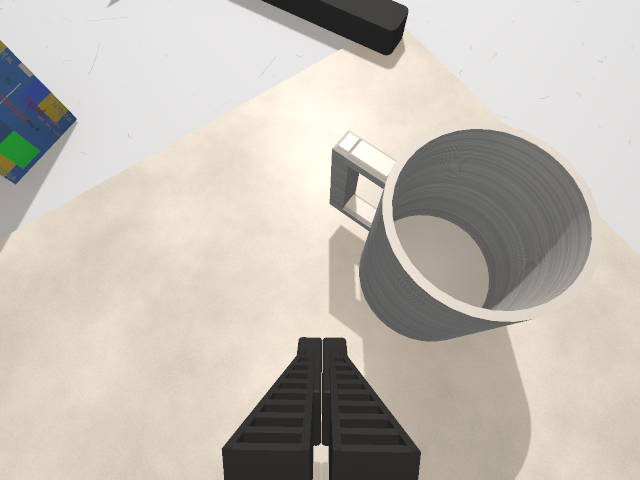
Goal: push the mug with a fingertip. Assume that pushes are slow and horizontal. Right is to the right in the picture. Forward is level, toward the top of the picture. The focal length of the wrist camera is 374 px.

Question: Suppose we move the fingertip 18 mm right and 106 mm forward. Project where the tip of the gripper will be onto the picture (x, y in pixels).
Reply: [359, 131]

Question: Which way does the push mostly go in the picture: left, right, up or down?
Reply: up

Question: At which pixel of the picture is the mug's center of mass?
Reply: [435, 246]

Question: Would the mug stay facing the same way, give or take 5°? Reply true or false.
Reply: false

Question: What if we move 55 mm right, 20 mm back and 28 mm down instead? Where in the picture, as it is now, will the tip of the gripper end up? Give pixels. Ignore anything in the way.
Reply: [446, 410]

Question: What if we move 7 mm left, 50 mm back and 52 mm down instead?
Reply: [308, 471]

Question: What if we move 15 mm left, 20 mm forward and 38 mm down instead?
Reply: [292, 320]

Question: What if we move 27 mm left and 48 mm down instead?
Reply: [270, 362]

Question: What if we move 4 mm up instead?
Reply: [322, 360]

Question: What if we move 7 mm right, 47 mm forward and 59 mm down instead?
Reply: [333, 279]
